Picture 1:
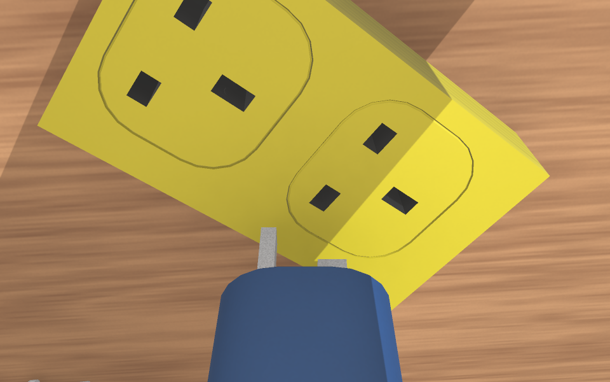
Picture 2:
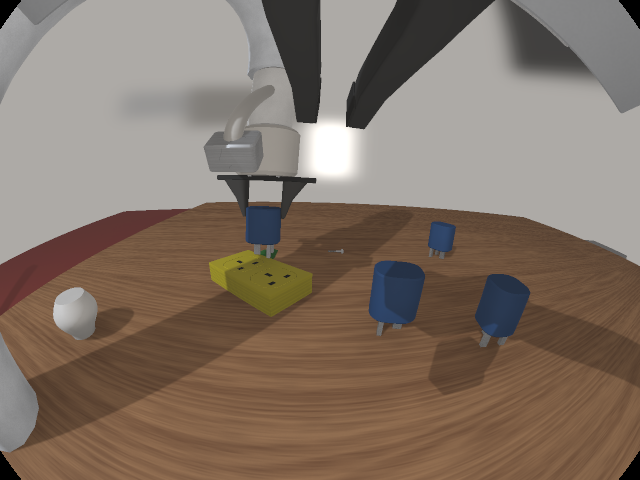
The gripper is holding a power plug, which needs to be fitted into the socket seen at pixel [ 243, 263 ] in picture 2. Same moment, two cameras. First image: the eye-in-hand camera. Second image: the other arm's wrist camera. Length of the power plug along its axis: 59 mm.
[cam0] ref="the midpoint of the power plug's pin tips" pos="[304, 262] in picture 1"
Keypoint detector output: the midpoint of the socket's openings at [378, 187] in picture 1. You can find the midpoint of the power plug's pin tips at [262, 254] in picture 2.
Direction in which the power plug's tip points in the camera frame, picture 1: [0.00, -0.63, 0.78]
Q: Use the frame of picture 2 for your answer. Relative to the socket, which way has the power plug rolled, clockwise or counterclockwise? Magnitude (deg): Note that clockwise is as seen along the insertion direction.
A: Counterclockwise, 37 degrees
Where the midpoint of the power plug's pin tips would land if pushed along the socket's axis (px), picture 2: [263, 257]
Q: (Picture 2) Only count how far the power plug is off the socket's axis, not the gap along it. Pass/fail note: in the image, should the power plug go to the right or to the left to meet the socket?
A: To the left
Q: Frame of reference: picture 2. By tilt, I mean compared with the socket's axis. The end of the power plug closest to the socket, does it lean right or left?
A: It leans left.
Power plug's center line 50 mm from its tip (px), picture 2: [263, 214]
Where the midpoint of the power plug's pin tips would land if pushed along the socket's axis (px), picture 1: [304, 253]
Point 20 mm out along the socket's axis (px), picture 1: [392, 236]
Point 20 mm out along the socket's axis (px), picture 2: [242, 247]
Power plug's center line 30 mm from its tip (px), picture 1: [304, 357]
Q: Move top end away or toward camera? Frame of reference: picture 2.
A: toward
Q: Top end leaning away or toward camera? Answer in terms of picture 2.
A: away
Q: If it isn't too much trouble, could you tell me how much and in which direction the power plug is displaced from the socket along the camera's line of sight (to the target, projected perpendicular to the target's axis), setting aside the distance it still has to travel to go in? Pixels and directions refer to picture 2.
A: 16 mm away from the camera
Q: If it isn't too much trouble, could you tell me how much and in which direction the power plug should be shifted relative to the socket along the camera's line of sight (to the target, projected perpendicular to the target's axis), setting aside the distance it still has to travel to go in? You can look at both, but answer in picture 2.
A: 16 mm toward the camera
